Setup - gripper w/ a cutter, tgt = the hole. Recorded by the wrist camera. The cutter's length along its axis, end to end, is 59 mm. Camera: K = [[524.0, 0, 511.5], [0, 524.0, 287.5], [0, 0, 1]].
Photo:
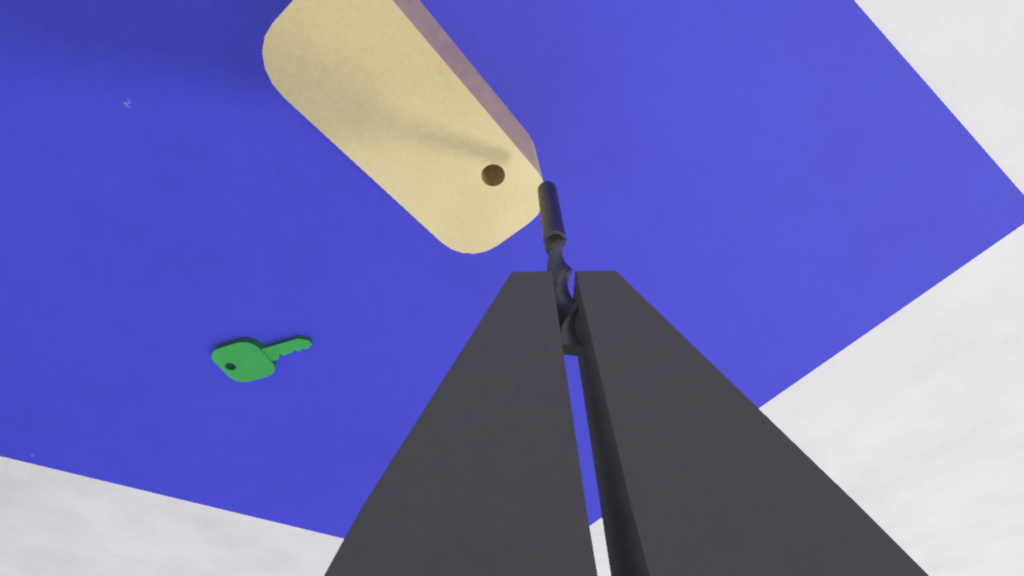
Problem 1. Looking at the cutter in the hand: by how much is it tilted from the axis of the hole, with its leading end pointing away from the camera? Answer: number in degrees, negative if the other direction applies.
6
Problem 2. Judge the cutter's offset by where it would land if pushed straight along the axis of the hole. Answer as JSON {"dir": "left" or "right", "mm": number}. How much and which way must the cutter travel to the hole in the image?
{"dir": "left", "mm": 12}
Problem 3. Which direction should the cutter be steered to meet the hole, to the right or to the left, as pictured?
It should be steered to the left.
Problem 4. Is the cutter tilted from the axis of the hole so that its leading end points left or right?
right
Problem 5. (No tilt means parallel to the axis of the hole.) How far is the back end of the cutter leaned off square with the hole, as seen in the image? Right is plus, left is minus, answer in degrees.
-3°
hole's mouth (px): x=493, y=175
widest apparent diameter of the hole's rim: 24 px
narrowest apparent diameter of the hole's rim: 22 px
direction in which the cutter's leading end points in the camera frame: [0.00, -0.54, 0.84]
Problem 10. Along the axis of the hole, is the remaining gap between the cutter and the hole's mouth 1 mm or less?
no
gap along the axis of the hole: 13 mm
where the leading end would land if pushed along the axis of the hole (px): x=540, y=164
